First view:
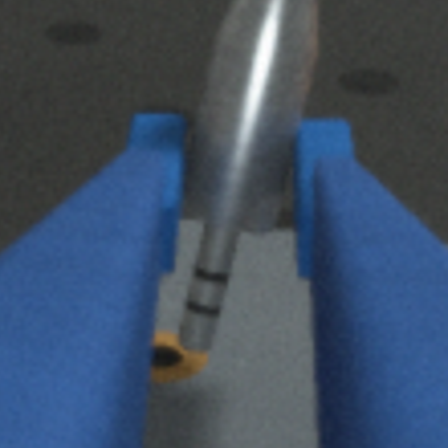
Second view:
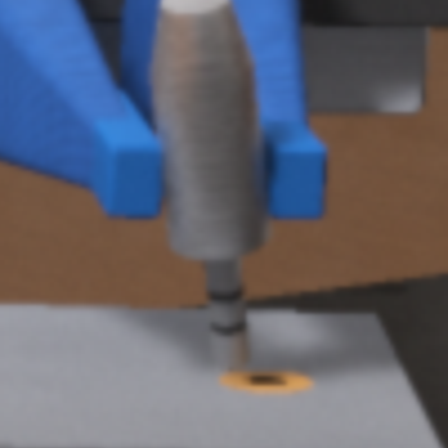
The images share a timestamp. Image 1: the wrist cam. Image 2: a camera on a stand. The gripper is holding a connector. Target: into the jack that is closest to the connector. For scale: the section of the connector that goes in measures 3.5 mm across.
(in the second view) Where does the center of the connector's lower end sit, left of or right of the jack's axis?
Left
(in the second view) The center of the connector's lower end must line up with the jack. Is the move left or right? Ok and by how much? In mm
Right, 3.2 mm
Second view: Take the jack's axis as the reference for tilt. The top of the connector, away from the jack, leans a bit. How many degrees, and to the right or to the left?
7° to the left
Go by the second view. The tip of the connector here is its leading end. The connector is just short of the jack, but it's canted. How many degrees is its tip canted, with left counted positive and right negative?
-7°
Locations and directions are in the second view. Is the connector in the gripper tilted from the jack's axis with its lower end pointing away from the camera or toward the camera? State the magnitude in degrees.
Away, 18°
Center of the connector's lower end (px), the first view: [192, 348]
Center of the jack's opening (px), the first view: [160, 356]
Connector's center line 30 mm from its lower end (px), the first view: [262, 60]
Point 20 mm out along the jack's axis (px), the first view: [164, 182]
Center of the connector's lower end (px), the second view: [233, 364]
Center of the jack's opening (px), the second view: [265, 381]
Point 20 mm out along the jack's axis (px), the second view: [273, 175]
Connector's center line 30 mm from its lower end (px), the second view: [204, 84]
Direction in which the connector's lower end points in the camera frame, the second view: [0.10, 0.92, 0.39]
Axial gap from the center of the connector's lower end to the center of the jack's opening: 1.6 mm
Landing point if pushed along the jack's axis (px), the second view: [232, 380]
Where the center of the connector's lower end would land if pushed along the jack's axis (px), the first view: [192, 361]
